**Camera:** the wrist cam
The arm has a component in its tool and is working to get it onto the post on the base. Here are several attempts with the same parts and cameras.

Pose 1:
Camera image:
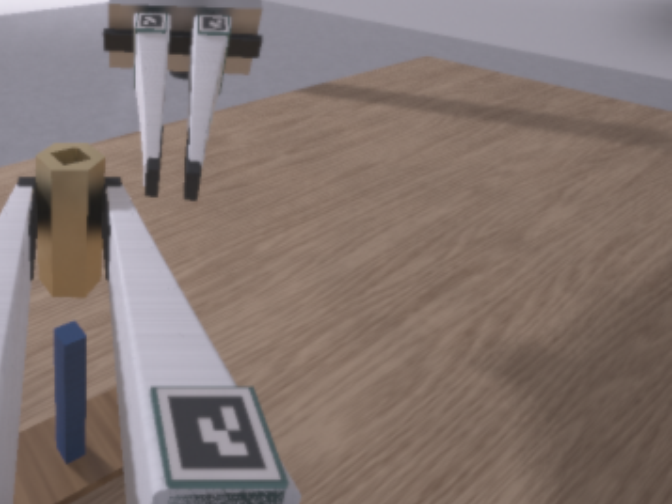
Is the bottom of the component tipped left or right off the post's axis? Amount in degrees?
1° left

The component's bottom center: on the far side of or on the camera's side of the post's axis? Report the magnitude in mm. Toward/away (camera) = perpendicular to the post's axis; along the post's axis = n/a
0.0 mm

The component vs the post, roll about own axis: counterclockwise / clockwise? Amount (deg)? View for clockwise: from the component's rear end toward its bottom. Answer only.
0°
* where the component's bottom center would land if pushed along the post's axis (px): [70, 332]
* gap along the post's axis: 24.2 mm

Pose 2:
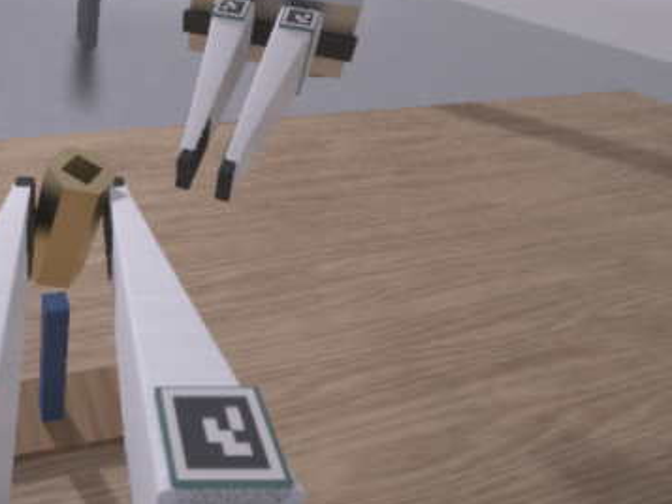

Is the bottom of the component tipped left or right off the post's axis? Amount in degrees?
9° left

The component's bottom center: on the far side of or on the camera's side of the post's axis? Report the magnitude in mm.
0.1 mm to the far side
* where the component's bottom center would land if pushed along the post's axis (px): [51, 300]
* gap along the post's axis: 17.3 mm

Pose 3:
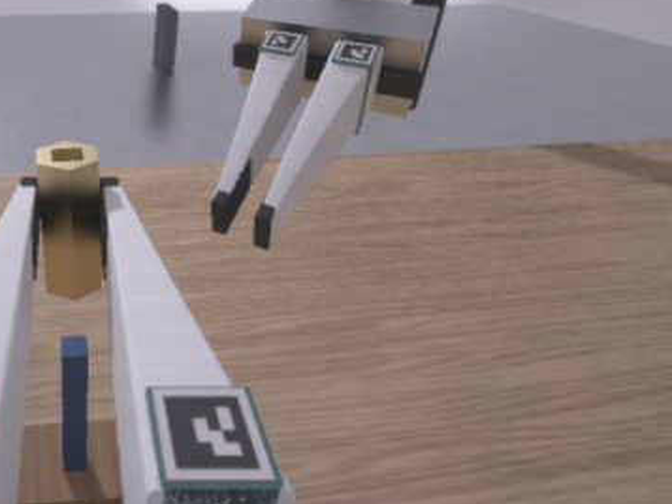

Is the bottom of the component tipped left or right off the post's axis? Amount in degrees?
3° right

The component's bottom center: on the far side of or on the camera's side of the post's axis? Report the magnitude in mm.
2.7 mm to the far side

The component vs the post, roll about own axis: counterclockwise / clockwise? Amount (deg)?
1° clockwise
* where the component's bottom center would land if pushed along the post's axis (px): [73, 340]
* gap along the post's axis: 27.7 mm

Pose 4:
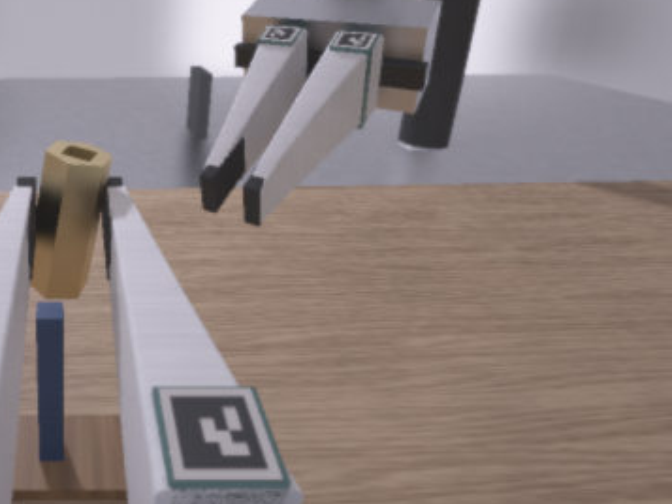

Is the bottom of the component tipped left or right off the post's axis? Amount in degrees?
9° left

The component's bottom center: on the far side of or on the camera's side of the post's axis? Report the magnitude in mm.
0.0 mm

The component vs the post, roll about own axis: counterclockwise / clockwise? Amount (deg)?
19° clockwise
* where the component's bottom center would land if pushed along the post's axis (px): [56, 310]
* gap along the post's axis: 11.3 mm

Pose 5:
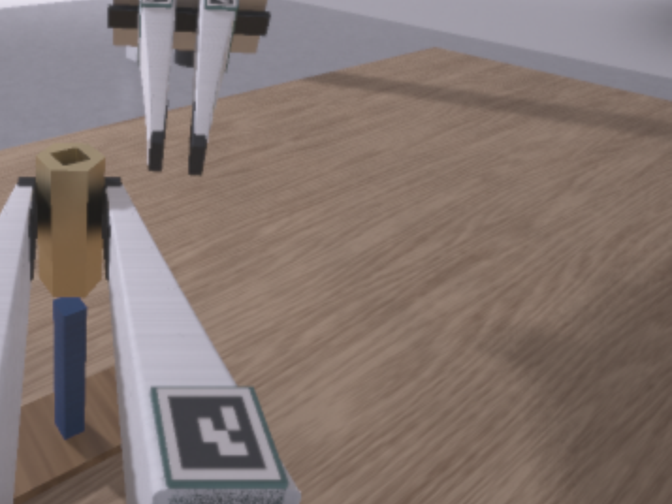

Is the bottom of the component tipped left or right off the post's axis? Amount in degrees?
0°

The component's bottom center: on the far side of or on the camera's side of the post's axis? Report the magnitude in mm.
0.1 mm to the camera's side

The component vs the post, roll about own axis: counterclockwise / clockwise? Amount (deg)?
0°
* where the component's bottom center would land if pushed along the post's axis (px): [70, 304]
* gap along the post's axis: 11.1 mm

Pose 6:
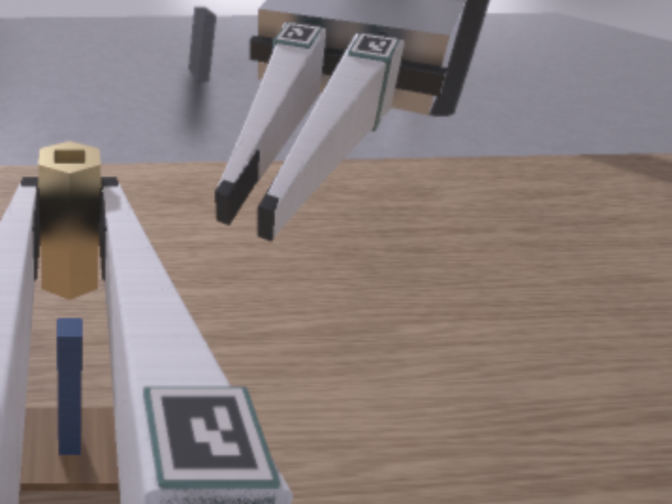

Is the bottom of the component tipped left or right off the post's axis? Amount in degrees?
0°

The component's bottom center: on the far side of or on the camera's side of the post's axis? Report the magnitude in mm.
0.0 mm

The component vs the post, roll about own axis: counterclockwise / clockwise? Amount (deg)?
0°
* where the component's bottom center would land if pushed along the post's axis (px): [69, 327]
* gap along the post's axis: 22.1 mm

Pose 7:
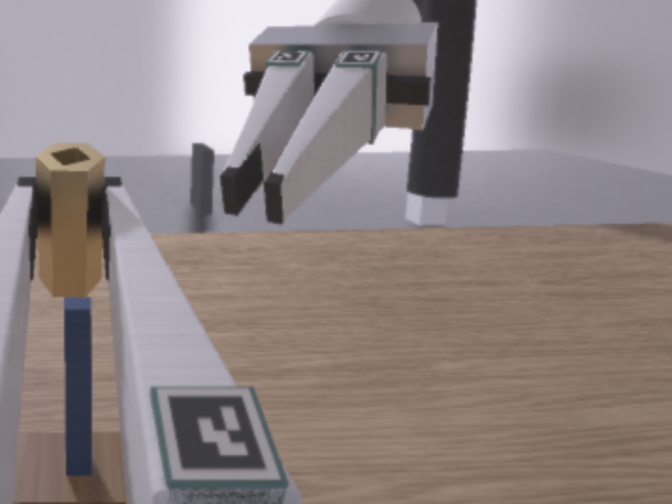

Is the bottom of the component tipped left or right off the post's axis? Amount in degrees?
1° left

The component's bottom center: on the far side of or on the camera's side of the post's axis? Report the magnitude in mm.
2.2 mm to the far side

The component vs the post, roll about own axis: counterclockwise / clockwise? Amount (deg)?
28° counterclockwise
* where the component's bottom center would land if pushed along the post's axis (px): [70, 300]
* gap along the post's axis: 7.8 mm
